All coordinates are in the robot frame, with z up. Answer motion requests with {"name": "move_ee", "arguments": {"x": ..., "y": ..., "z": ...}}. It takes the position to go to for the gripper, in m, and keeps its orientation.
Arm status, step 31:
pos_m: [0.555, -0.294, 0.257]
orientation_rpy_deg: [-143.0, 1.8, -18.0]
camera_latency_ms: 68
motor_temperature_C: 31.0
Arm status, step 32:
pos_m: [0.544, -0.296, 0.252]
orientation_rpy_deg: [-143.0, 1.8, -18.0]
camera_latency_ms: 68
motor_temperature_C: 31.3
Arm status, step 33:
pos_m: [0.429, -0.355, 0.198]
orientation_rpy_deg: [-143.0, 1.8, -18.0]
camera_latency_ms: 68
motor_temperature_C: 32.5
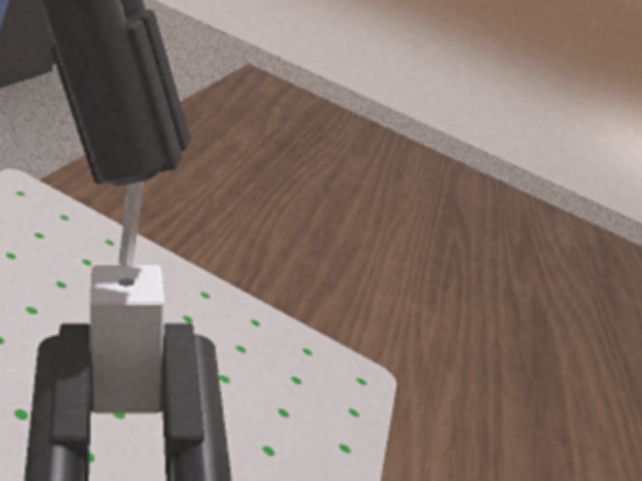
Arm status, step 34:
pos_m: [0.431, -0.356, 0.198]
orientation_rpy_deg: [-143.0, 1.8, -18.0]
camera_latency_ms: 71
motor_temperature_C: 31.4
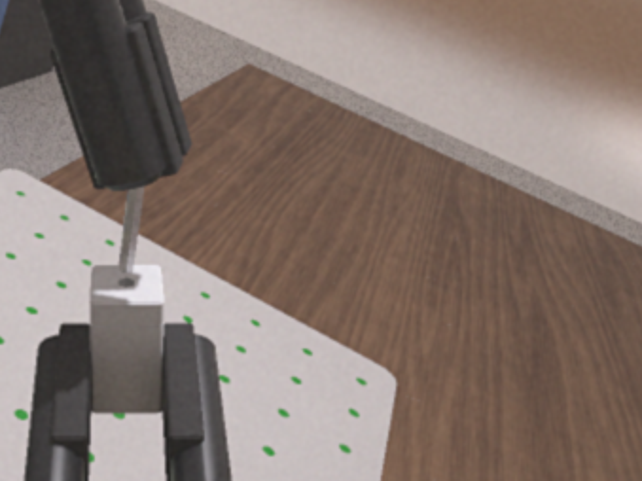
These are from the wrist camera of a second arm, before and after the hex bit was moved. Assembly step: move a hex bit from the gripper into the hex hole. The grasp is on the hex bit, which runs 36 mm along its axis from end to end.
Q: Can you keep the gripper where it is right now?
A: {"name": "move_ee", "arguments": {"x": 0.431, "y": -0.356, "z": 0.198}}
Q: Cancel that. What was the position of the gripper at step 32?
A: [0.544, -0.296, 0.252]
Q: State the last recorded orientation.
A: [-143.0, 1.8, -18.0]
